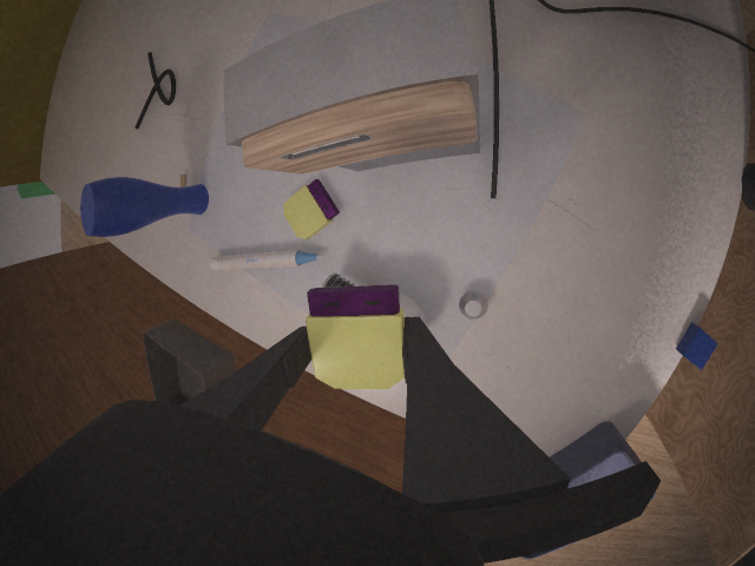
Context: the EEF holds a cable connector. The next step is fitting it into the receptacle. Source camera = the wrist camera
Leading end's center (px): [352, 288]
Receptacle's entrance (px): [324, 147]
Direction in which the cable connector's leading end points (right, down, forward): [-0.07, -0.97, -0.25]
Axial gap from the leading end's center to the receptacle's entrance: 51.5 mm
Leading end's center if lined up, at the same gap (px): [344, 289]
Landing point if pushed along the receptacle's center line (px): [332, 146]
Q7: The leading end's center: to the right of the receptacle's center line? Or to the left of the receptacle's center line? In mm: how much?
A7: Right, 2.8 mm
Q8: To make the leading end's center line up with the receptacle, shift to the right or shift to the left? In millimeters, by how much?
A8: Left, 2.8 mm
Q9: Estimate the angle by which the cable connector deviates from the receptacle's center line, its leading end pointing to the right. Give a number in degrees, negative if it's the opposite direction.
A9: 3
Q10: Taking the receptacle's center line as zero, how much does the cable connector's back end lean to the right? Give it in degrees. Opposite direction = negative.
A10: -3
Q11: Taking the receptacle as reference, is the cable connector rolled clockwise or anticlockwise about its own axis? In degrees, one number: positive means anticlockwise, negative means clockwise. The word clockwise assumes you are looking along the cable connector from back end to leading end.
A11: -13
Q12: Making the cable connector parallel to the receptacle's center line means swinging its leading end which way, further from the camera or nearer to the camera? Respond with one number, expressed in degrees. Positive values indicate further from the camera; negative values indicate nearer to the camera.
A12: 3
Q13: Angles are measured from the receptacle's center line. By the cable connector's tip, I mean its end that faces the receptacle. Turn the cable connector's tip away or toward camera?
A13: away
